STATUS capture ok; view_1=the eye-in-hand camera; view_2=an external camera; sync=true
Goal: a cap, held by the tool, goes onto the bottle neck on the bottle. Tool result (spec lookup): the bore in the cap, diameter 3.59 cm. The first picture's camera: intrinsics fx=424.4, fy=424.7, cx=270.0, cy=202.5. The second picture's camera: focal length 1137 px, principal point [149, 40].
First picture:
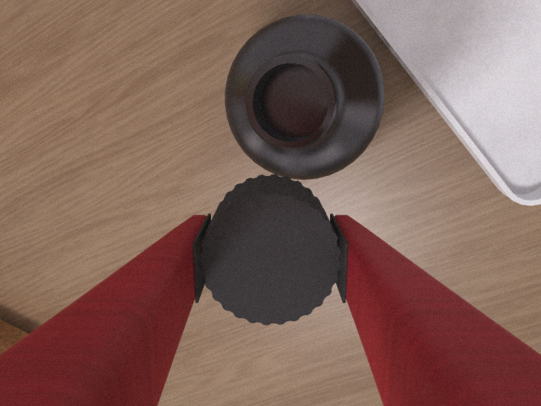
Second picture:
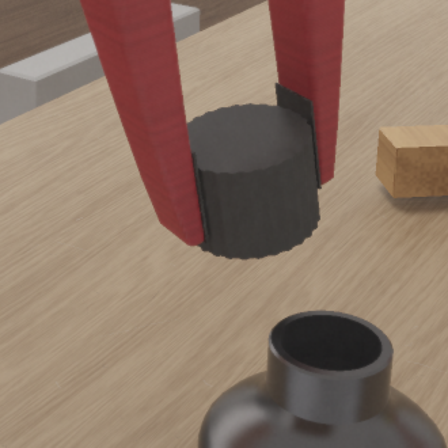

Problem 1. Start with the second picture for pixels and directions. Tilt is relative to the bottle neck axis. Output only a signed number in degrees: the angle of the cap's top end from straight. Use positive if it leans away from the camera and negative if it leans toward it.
-8

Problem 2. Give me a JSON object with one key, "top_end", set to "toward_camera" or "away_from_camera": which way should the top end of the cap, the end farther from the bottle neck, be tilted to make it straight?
{"top_end": "away_from_camera"}

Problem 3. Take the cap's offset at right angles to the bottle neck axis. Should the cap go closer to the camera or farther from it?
Closer

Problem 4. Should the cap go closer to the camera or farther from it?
Closer

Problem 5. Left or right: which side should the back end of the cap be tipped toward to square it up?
Right

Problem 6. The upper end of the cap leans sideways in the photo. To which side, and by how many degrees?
Left, 8°

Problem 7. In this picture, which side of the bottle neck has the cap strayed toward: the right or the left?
It has strayed toward the left.
